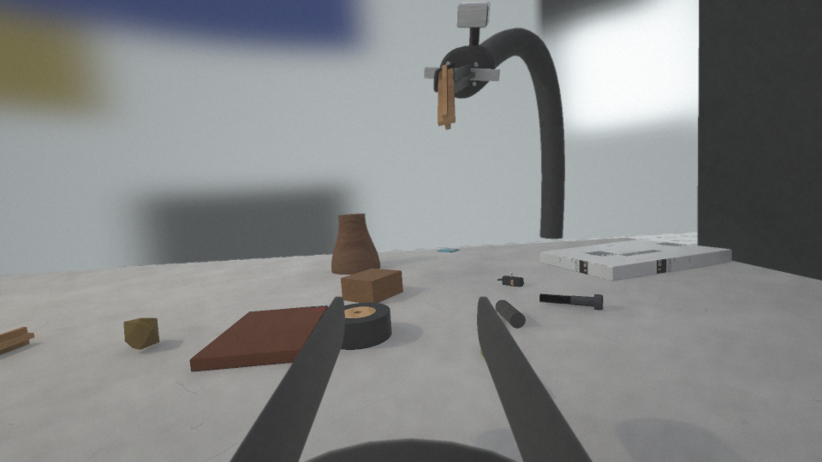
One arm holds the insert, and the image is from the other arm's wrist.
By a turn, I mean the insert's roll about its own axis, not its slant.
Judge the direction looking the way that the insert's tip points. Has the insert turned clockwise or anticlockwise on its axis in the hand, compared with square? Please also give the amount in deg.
11° clockwise
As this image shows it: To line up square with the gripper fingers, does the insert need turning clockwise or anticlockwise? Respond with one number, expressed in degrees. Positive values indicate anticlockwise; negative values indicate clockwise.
-11
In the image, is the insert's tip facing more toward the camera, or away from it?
Toward
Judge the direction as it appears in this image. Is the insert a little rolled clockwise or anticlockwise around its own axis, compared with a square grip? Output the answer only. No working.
Anticlockwise
